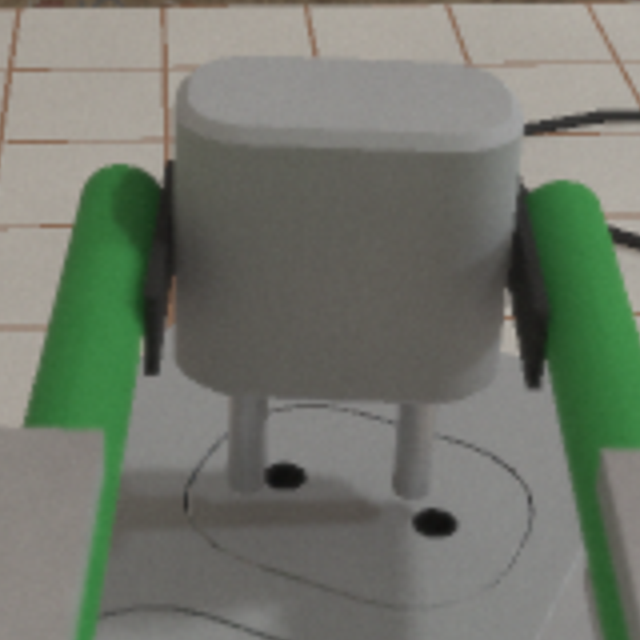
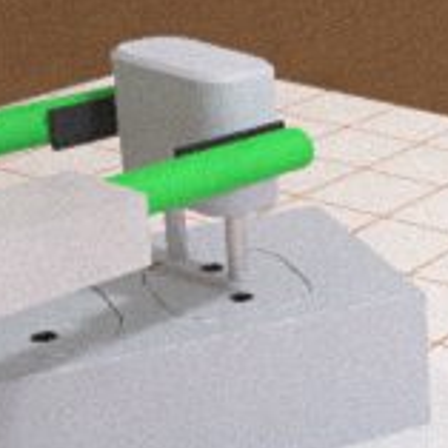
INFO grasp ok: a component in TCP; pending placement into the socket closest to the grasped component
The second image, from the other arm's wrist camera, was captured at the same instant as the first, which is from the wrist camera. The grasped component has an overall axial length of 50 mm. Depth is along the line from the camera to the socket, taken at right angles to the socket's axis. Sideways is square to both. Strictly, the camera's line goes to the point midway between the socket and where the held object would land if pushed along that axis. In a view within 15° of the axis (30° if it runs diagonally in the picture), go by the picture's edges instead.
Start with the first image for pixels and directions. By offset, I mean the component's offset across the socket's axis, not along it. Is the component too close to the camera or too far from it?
Too close
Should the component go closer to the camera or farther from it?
Farther
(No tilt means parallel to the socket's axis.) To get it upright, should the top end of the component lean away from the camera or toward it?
toward
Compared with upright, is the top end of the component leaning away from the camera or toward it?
away
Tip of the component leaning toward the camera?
Yes
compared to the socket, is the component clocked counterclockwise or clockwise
counterclockwise
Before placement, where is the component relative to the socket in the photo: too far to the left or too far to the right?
It's too far to the left.
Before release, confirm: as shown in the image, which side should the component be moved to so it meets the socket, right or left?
Right
